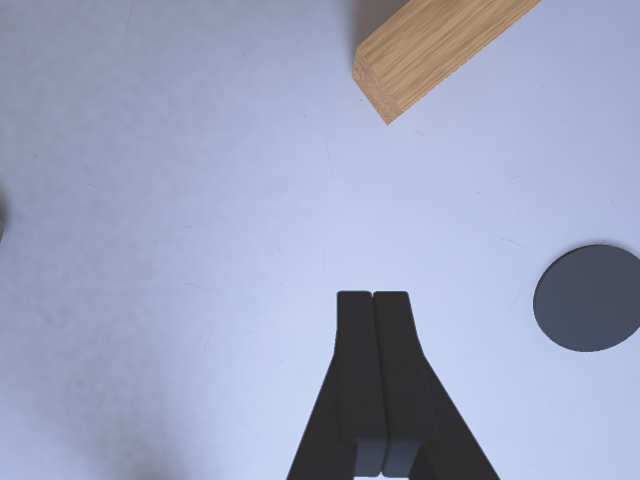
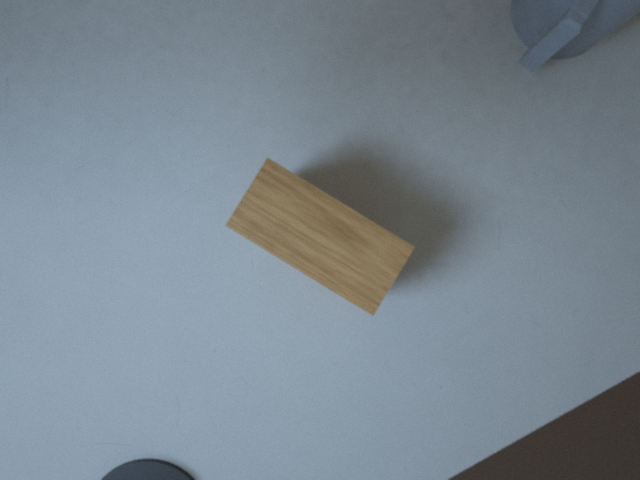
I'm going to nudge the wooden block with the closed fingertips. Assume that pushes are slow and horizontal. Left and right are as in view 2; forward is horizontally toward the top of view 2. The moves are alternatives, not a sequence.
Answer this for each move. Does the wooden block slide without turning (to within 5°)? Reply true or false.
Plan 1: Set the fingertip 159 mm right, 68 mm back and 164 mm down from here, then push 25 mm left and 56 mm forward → false
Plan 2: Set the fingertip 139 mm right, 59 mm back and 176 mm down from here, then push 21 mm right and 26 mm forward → false
